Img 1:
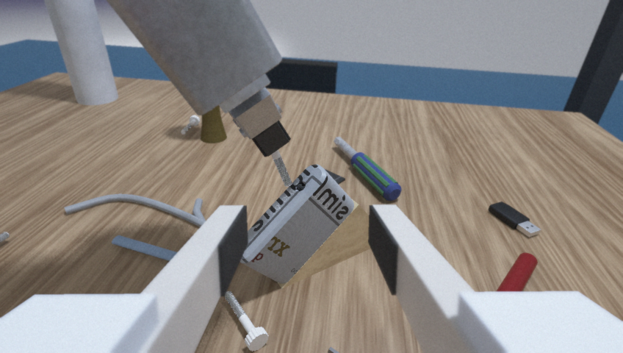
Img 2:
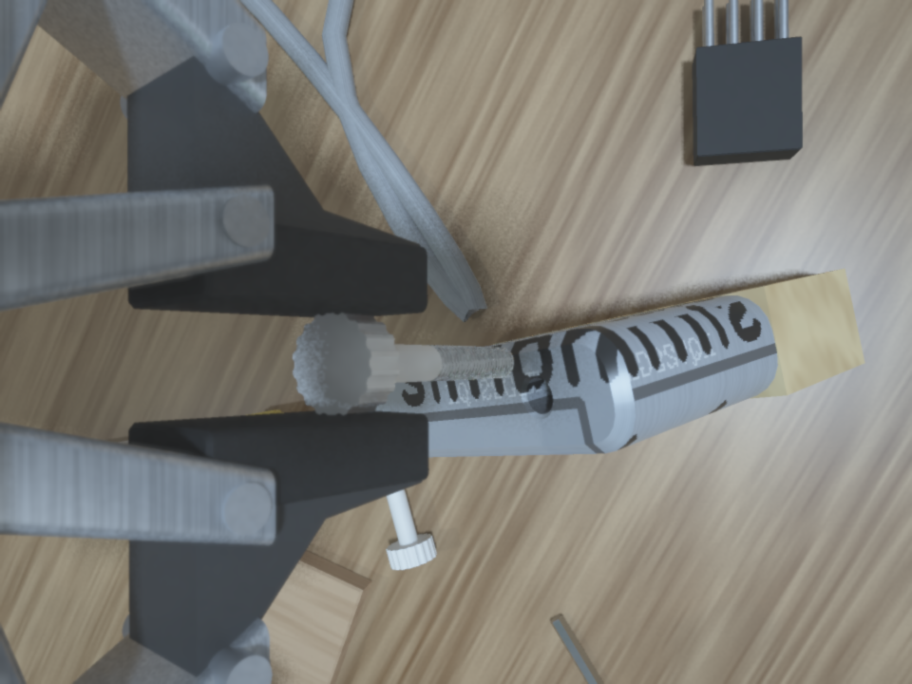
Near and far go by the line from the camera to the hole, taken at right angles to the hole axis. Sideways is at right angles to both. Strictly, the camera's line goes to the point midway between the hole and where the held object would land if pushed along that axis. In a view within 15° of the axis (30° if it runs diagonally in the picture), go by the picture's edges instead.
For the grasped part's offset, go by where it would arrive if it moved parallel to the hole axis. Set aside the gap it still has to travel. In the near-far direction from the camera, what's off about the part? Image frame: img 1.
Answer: It's too far from the camera.
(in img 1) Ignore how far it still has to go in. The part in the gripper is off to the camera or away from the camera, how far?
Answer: Away from the camera, 6.4 mm.
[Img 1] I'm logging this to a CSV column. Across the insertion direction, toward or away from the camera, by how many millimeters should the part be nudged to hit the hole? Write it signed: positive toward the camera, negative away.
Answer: 6.4
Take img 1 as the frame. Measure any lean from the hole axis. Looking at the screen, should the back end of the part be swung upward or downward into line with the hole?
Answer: downward
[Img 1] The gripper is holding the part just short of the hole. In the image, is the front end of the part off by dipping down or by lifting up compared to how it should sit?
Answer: down
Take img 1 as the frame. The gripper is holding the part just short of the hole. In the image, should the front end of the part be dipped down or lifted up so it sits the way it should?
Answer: up
